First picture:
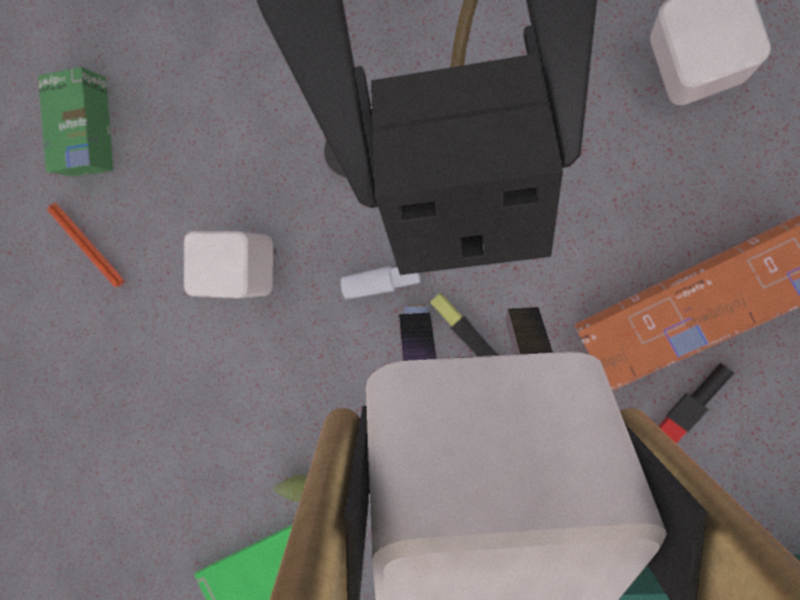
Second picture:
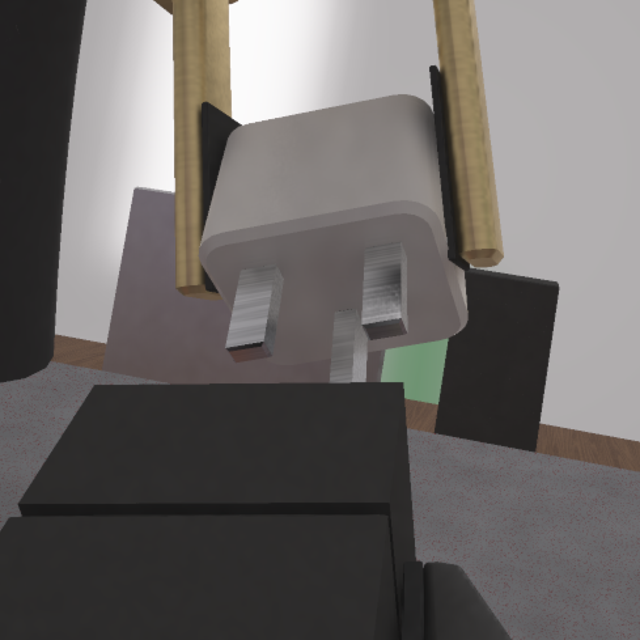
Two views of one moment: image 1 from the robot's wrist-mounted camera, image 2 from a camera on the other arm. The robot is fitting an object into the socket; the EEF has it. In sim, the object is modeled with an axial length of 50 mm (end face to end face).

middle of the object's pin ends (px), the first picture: [464, 345]
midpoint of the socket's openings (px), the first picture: [471, 230]
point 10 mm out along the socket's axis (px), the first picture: [476, 267]
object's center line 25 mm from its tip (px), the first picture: [483, 448]
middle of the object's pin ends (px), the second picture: [334, 377]
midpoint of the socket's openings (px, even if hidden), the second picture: [265, 482]
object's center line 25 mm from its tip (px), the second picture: [342, 263]
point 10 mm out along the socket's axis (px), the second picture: [282, 427]
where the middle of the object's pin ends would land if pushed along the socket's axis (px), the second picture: [303, 507]
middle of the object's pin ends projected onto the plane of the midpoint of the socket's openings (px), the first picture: [453, 243]
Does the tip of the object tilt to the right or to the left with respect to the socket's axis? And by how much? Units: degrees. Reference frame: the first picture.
4 degrees left
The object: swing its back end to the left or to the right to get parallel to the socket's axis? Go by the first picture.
left
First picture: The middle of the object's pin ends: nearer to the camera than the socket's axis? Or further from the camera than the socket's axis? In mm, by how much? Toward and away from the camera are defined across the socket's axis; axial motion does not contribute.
5 mm further
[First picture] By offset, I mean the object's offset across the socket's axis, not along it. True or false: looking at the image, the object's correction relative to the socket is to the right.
True
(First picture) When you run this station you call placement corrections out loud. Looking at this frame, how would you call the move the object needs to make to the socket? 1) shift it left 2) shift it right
2
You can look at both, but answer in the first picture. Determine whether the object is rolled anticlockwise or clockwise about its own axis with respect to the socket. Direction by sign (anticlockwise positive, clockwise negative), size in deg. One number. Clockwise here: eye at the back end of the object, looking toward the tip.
-10
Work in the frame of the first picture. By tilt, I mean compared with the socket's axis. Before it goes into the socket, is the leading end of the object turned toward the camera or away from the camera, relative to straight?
away
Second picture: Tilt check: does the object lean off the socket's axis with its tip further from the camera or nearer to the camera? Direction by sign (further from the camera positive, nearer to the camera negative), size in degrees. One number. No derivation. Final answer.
+14
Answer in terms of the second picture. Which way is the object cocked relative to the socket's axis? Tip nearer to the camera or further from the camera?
further
